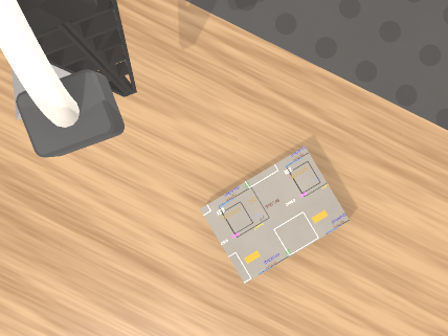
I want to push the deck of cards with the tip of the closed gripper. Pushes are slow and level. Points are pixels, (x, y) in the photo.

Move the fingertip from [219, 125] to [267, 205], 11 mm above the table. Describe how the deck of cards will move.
It slides along with almost no turn.
